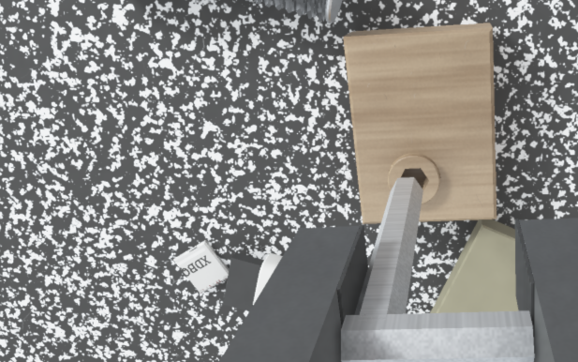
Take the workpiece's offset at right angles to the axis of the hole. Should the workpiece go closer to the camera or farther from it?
Farther
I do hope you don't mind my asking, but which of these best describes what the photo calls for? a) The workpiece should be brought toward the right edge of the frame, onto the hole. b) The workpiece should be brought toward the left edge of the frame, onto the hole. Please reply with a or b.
a
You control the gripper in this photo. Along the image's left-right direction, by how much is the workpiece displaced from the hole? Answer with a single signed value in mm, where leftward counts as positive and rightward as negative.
+1.4 mm
